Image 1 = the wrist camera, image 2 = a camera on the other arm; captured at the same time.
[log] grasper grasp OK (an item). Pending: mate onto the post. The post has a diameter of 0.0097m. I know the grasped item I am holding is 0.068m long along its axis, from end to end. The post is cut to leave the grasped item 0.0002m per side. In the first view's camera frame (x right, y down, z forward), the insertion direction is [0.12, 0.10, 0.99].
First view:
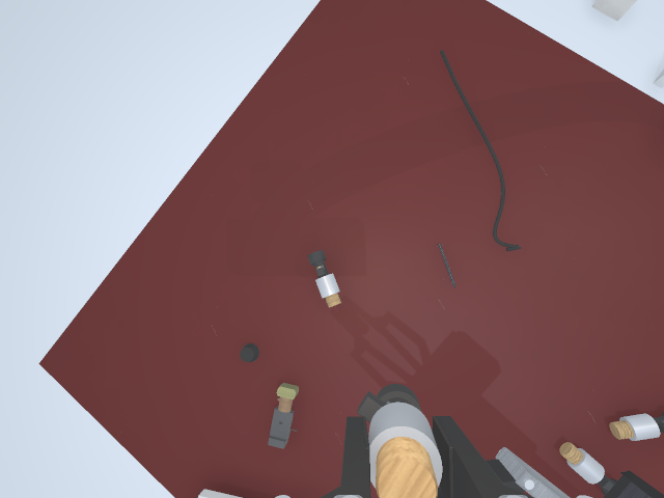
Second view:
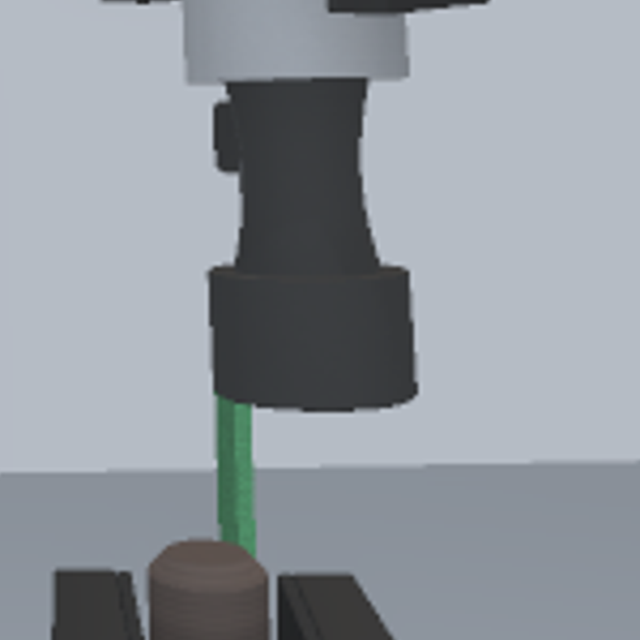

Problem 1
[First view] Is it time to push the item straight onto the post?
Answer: No. Move the item 4.9 mm right and 32.0 mm away from the camera. Then guide it straight on.
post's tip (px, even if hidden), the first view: [421, 470]
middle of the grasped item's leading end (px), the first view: [396, 406]
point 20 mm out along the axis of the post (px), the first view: [428, 495]
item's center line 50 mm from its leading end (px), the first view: [403, 458]
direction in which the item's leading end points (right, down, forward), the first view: [0.14, 0.11, 0.98]
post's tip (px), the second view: [206, 551]
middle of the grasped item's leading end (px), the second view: [313, 392]
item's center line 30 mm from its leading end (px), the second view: [296, 92]
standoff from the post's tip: 6.9 mm
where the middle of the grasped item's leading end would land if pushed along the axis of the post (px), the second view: [317, 464]
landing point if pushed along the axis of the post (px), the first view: [396, 401]
